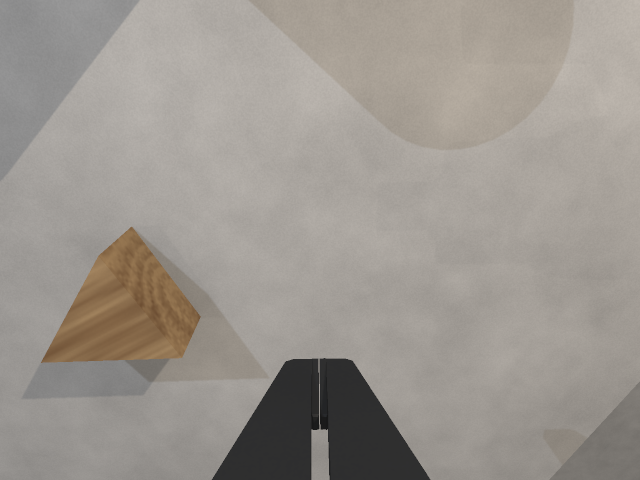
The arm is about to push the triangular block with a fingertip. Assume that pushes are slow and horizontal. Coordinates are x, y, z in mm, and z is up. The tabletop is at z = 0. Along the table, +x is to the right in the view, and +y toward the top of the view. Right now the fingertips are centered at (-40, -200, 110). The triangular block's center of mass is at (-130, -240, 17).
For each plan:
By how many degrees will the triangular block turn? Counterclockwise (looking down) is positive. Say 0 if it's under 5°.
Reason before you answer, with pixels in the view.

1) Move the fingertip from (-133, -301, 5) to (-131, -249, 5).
Center of mass: (123, 307)
Path: (145, 393) to (134, 310)
Looking along the push, its line passes 1 mm left of the center of mass.
That leaves almost no lever to turn it.
Answer: 0
